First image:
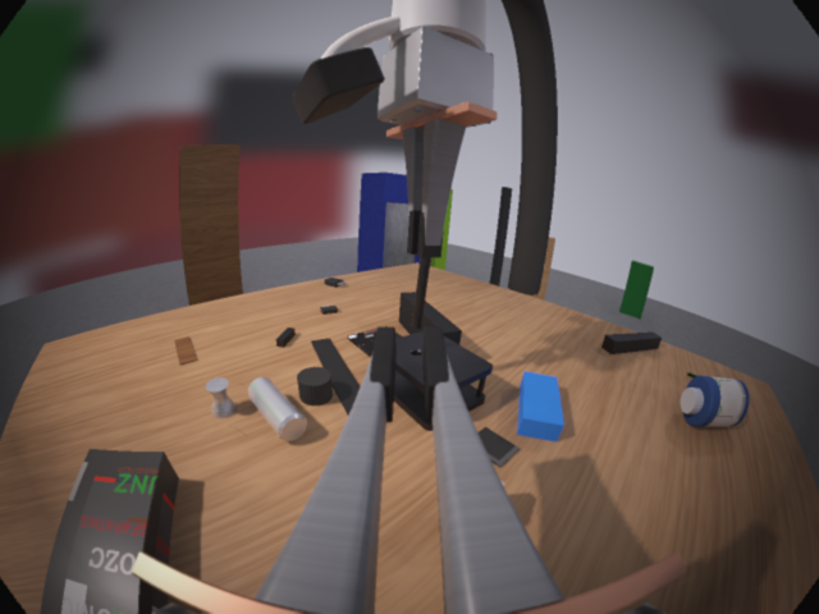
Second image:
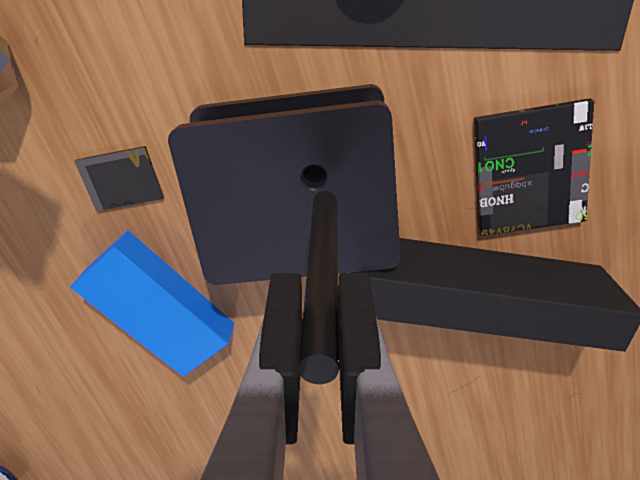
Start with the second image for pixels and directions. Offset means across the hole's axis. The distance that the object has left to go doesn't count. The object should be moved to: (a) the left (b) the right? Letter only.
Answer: a
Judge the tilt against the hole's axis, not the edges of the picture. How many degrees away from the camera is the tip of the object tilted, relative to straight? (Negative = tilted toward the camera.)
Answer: -3°
